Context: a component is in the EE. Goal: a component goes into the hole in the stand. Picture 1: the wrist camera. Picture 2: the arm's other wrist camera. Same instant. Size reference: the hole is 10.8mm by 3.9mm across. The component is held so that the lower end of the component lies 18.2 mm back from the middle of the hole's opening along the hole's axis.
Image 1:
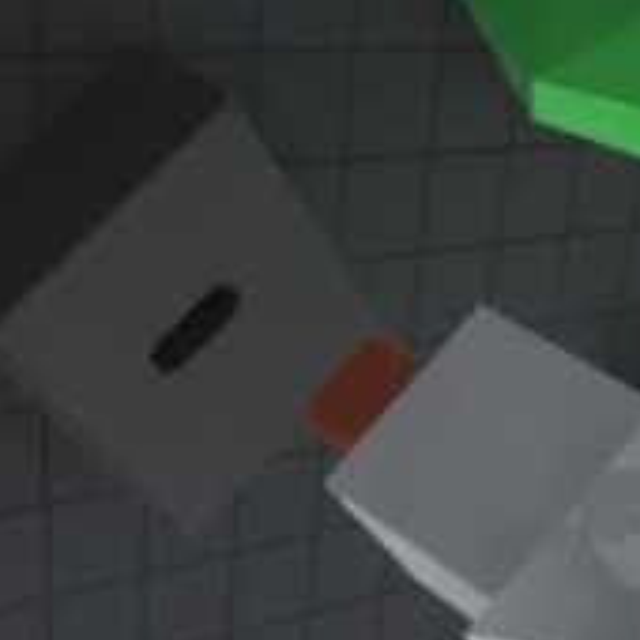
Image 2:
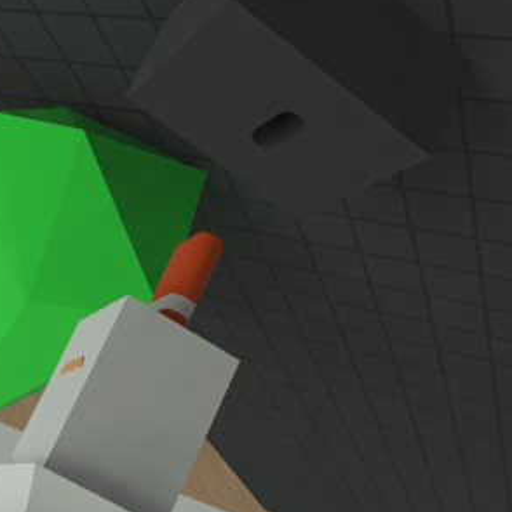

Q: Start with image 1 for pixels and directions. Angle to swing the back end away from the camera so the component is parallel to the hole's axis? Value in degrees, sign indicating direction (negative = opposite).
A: 0.7
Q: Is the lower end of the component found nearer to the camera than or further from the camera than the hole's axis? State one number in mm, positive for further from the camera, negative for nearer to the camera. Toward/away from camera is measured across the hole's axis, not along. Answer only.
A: 2.1
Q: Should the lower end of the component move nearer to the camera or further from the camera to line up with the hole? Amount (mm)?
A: 2.1 mm nearer
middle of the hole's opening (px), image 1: (196, 328)
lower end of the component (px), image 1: (347, 382)
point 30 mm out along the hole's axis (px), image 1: (389, 465)
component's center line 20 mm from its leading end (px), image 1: (490, 474)
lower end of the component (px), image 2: (200, 245)
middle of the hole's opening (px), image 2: (277, 130)
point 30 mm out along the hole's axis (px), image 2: (184, 321)
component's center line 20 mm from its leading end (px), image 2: (136, 378)
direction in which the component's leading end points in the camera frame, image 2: [0.42, -0.88, 0.24]
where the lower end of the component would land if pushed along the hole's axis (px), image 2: (254, 136)
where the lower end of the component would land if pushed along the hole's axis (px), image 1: (234, 305)
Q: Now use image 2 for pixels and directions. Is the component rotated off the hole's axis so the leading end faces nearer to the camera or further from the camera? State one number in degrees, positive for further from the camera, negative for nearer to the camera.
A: -1.2
